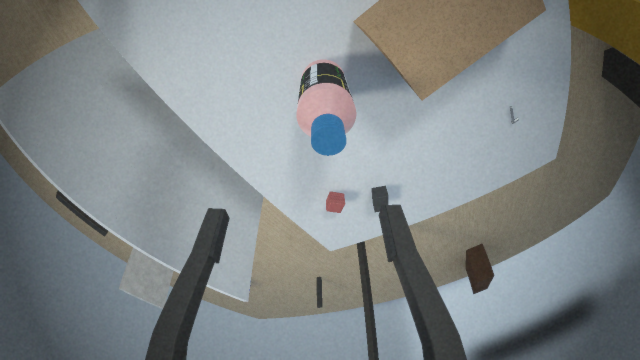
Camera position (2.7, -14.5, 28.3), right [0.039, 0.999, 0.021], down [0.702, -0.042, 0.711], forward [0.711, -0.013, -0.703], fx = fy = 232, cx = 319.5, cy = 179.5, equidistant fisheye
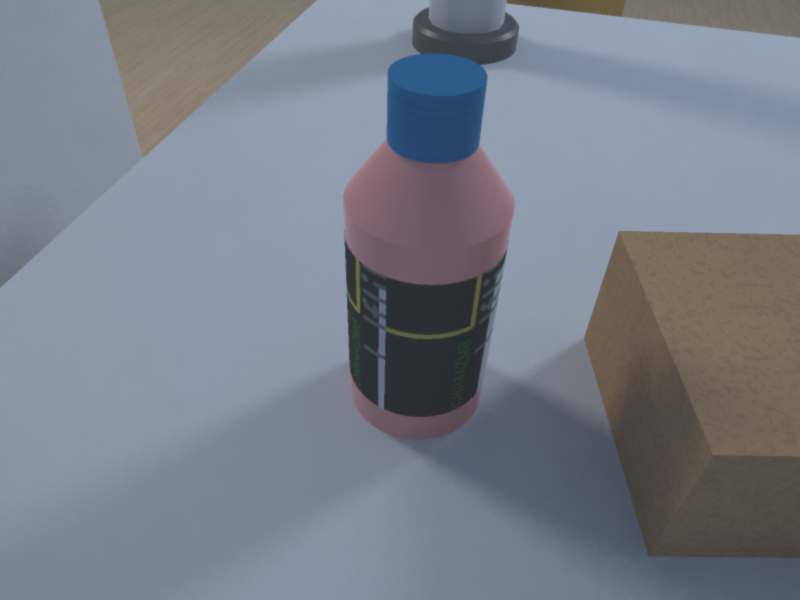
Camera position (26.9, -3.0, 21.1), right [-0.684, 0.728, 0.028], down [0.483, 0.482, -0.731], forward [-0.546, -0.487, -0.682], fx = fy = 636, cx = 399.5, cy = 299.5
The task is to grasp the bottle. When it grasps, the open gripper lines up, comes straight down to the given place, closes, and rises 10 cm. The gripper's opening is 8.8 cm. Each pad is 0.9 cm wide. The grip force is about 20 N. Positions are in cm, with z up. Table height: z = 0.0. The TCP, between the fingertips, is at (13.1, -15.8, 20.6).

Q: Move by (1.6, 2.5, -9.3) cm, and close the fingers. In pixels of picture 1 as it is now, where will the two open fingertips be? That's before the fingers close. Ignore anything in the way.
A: (286, 139) and (383, 137)

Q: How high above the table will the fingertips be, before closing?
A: 11.3 cm

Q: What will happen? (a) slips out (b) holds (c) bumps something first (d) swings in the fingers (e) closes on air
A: a

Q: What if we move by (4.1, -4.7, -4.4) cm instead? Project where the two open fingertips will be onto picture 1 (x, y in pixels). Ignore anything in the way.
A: (206, 201) and (305, 200)

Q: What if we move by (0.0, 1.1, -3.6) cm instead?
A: (255, 170) and (385, 167)

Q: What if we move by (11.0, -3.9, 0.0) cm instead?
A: (231, 278) and (319, 280)

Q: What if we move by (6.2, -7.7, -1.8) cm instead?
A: (182, 236) and (271, 241)
